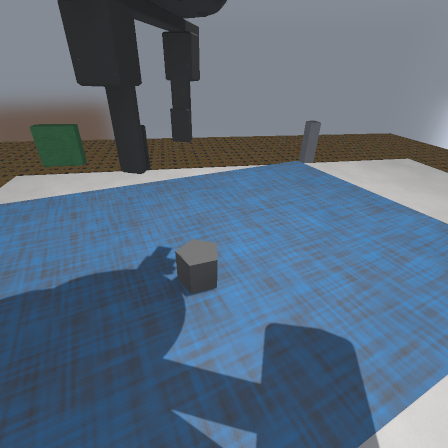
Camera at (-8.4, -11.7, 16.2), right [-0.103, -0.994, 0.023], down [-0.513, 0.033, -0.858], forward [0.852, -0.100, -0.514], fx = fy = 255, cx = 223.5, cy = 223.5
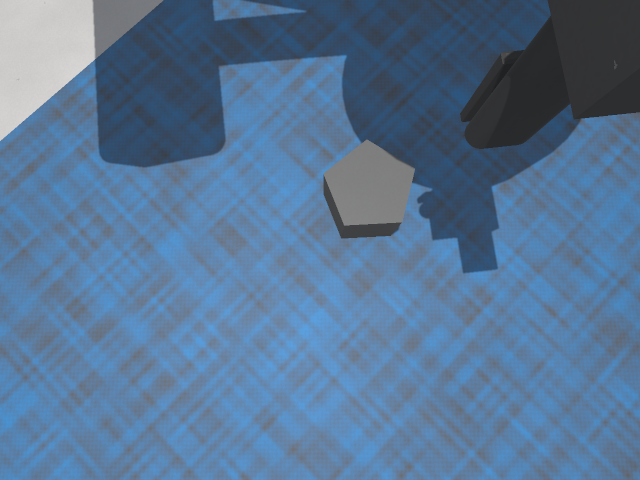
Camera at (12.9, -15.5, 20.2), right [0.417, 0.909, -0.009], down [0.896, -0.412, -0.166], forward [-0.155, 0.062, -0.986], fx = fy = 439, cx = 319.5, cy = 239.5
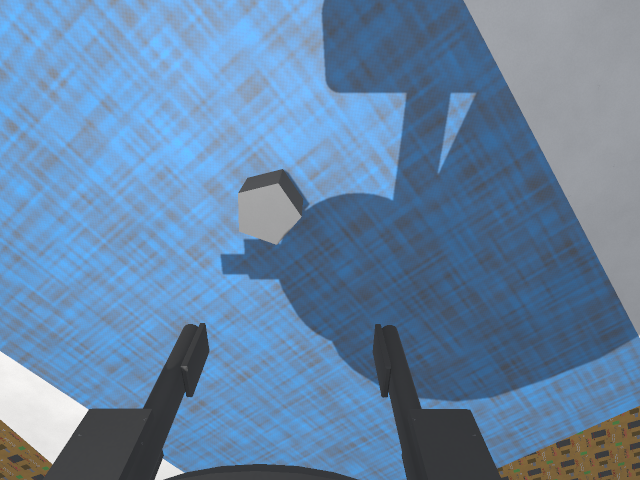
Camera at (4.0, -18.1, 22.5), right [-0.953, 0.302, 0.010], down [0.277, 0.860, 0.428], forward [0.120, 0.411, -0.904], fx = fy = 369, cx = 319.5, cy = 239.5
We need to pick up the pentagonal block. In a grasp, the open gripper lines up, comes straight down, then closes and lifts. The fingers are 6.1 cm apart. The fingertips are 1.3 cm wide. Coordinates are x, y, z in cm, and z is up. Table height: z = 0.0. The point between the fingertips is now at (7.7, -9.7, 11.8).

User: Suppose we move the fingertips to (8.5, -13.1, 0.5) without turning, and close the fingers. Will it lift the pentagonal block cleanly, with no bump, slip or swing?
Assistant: Yes.

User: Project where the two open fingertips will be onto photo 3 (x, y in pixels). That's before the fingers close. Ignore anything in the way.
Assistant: (221, 175) and (321, 177)
